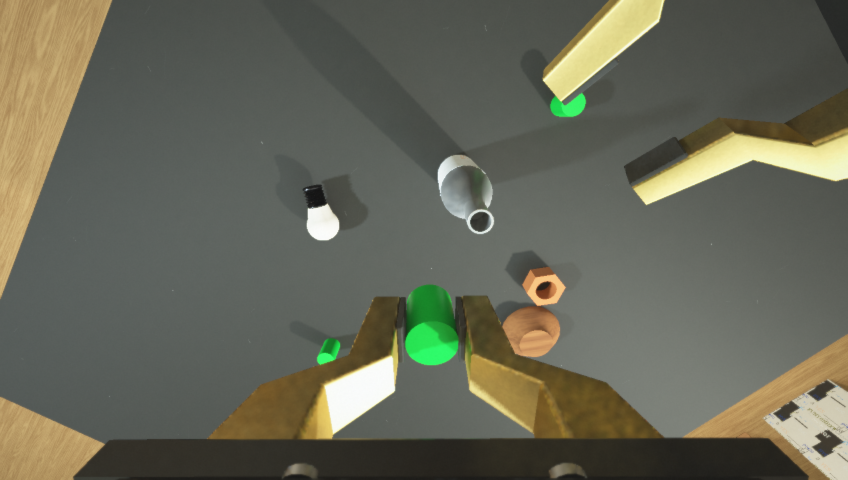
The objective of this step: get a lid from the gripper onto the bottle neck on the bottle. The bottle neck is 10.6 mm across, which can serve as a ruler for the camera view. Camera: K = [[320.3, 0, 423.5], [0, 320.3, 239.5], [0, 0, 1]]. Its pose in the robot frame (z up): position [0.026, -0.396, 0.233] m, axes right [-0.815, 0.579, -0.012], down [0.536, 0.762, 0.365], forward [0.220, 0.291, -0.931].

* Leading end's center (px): (429,303)
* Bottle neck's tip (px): (480,221)
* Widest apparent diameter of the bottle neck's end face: 27 px
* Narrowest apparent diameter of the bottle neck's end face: 24 px
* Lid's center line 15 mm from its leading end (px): (431,333)
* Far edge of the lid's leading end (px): (433,321)
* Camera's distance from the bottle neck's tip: 13.1 cm
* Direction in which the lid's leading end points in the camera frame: [-0.03, -0.36, 0.93]
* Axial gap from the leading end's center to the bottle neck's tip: 34.7 mm
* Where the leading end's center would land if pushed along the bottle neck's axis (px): (428,258)
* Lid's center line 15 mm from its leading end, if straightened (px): (429,333)
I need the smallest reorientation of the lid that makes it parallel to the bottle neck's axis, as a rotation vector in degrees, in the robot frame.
[1, 2, 0]
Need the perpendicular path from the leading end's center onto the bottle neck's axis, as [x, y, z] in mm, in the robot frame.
[-26.4, -1.2, 0.0]
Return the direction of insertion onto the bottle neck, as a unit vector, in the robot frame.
[0.00, 0.00, -1.00]
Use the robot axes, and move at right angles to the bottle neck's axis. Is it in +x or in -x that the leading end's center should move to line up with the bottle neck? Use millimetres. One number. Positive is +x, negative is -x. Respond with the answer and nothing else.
-26.4
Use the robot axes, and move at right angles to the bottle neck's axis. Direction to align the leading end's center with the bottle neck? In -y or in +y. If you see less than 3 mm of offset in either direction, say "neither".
neither
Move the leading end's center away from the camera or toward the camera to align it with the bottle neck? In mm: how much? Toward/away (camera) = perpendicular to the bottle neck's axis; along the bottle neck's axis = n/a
Toward, 11.2 mm
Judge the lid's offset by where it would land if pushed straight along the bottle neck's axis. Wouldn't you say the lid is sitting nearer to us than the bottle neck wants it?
No
